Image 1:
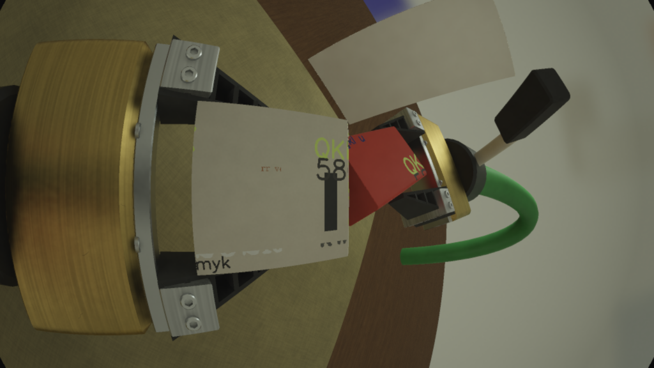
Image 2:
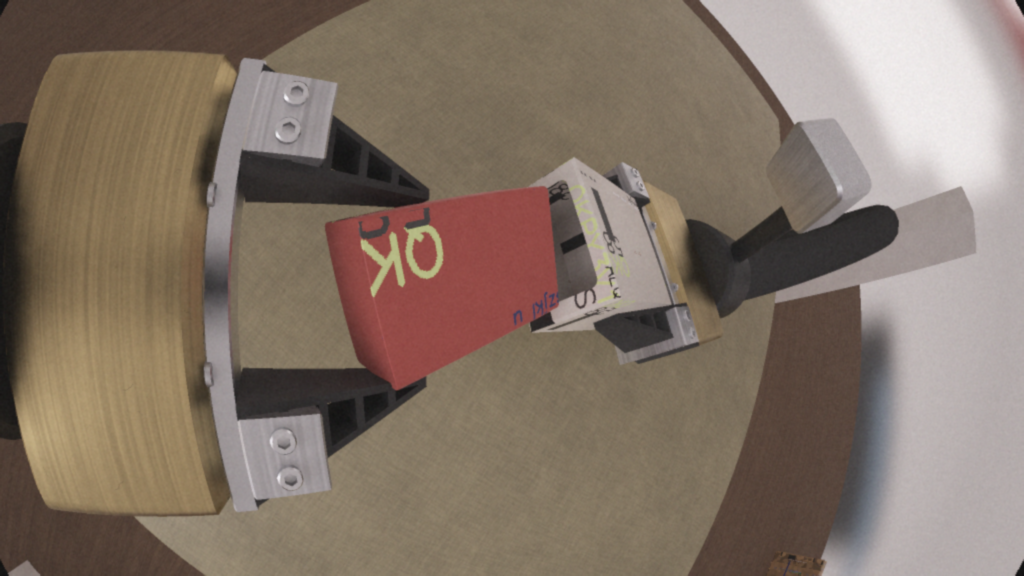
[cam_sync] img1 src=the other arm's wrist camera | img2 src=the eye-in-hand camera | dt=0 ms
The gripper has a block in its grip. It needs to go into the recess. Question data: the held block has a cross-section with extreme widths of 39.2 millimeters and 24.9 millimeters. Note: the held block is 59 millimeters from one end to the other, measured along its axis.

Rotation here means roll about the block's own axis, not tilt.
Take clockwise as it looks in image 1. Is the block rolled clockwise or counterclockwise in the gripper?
Counterclockwise
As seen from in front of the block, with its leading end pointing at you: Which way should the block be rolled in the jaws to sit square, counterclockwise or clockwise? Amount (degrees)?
7° clockwise
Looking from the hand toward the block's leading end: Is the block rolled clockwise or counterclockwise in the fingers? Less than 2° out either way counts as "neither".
Clockwise
